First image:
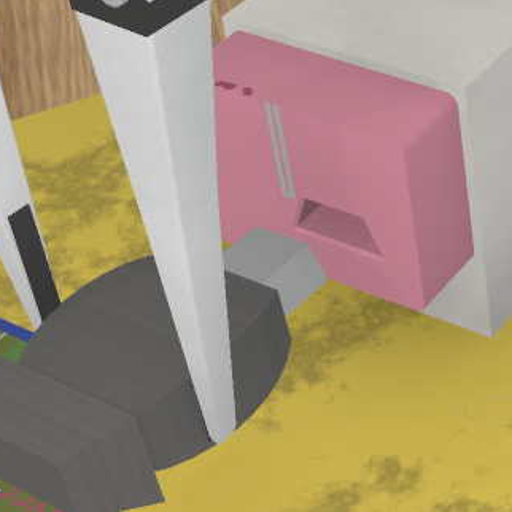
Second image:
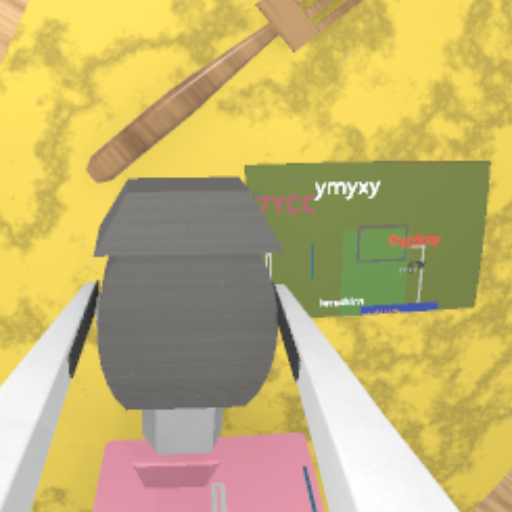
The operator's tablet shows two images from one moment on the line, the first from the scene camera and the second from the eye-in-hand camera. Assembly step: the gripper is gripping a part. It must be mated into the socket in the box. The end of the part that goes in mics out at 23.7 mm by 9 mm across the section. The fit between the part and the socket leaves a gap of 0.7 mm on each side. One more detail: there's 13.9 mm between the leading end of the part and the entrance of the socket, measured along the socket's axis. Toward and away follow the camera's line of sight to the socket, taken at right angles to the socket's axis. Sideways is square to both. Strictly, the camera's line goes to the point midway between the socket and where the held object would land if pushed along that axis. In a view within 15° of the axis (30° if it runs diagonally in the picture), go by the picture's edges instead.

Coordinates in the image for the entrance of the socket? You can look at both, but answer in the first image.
(335, 226)

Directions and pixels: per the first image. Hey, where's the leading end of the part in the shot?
(286, 249)

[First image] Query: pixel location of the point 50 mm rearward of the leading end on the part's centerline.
(122, 385)

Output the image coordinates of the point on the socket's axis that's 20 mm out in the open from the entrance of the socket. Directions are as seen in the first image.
(281, 277)

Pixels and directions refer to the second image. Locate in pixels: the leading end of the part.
(183, 444)

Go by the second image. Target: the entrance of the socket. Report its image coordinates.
(175, 474)

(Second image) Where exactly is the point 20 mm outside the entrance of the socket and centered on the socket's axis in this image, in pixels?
(172, 423)

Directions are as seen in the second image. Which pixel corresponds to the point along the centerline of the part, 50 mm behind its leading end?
(185, 286)

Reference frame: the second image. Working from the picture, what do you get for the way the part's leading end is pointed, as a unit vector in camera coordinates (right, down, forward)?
[0.02, 0.93, 0.37]

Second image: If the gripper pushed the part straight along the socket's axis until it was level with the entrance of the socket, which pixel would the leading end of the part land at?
(185, 479)

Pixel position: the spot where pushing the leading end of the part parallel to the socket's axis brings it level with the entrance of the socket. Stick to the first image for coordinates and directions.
(323, 215)

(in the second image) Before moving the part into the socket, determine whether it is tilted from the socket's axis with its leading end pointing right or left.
left

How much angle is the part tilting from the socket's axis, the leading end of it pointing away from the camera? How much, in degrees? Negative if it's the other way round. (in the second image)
0

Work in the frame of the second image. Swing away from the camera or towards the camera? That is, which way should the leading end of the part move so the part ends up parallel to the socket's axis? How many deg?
0 deg

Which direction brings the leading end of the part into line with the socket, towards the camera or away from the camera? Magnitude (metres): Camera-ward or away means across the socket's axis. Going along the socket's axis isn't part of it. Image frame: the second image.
away, 0.0026 m

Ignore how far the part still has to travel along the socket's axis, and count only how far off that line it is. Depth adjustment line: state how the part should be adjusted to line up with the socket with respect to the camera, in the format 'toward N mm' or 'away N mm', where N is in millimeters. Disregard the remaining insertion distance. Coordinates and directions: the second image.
away 2.6 mm

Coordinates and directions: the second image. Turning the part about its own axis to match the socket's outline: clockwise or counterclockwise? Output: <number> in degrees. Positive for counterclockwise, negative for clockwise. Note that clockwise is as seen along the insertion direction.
-5

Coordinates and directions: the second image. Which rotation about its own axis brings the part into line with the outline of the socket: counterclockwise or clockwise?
clockwise
